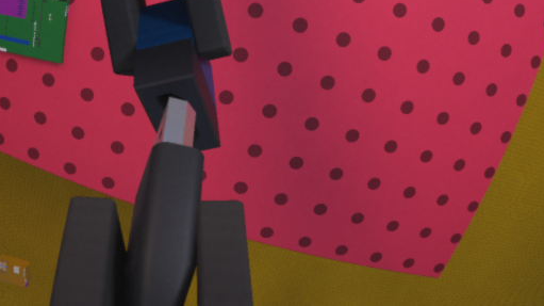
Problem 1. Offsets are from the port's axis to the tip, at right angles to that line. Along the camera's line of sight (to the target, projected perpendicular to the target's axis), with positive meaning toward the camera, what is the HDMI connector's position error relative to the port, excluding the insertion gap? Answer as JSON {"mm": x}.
{"mm": 7.1}

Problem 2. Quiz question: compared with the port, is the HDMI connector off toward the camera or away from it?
Toward it

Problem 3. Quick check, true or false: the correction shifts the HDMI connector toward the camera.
False

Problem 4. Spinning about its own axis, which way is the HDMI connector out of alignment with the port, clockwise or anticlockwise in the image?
It's out clockwise.

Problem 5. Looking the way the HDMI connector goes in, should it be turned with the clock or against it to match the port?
Against it

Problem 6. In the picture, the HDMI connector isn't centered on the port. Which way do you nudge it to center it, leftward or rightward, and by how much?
Rightward, 1.0 mm

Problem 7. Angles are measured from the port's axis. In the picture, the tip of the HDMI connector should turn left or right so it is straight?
left

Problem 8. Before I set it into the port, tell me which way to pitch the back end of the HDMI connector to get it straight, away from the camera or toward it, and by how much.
Toward the camera by 5°

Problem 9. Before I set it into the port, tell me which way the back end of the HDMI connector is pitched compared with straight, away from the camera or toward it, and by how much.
Away from the camera by 5°
